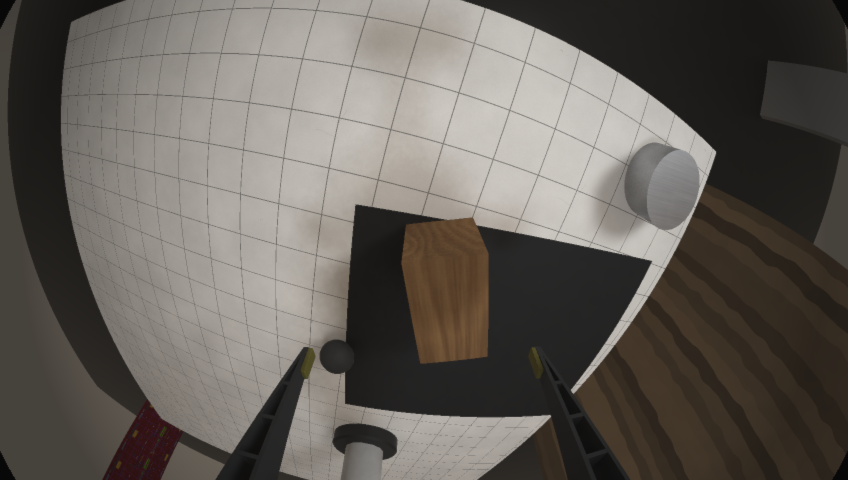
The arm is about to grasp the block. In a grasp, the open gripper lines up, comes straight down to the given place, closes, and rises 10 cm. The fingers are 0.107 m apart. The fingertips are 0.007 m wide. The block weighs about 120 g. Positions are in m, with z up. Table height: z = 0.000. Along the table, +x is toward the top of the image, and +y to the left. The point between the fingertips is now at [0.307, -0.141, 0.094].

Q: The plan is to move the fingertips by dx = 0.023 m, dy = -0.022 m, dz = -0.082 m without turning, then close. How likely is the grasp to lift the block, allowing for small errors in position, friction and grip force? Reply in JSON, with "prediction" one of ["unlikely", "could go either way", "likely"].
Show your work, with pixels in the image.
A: Open fingertips: [375, 238] and [530, 238]
Their height above the table: 0.012 m
Way in: clear.
The fingers overlap it by 0.041 m from their tips.
Width at the pads: 0.046 m
Once gripped, the pads press on it head-on.
Weight: about 120 g
Center of mass: [447, 291], 0.033 m horizontally from the middle of where it's gripped
The pads can hold that.
Answer: {"prediction": "likely"}
